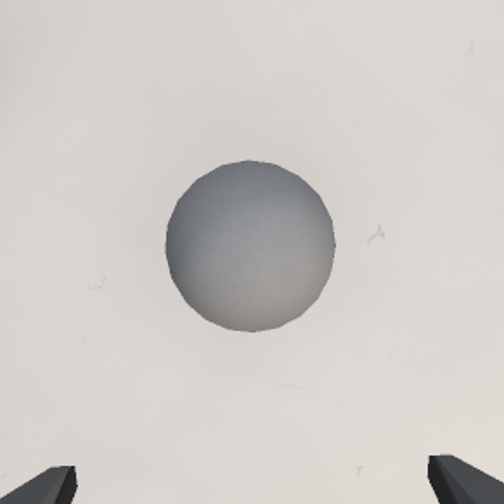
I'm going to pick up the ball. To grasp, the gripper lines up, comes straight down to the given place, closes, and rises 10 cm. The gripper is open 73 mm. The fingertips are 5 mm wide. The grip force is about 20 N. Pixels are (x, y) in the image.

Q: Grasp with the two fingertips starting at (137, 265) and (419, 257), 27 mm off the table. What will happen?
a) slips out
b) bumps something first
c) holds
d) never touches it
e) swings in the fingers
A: c
